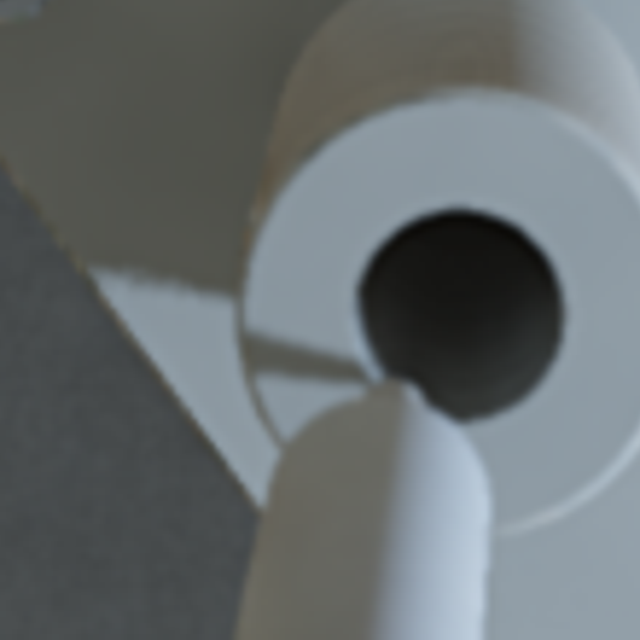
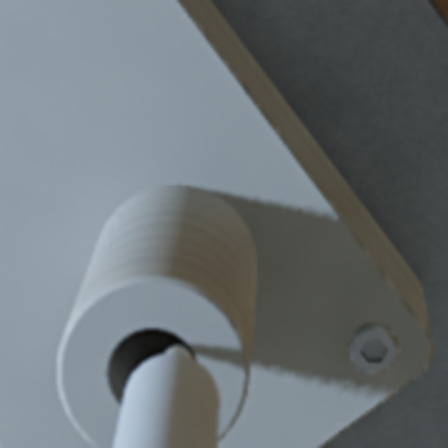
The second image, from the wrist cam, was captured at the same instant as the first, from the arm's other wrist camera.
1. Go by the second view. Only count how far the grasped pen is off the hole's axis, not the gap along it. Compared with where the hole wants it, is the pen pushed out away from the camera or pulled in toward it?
Pulled in
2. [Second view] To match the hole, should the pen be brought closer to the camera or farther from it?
Farther
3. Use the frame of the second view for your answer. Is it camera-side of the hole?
Yes.
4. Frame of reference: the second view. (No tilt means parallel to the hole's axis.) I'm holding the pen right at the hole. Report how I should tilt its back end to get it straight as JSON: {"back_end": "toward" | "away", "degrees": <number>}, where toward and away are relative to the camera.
{"back_end": "away", "degrees": 2.6}
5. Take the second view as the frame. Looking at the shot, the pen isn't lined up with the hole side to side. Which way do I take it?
Left
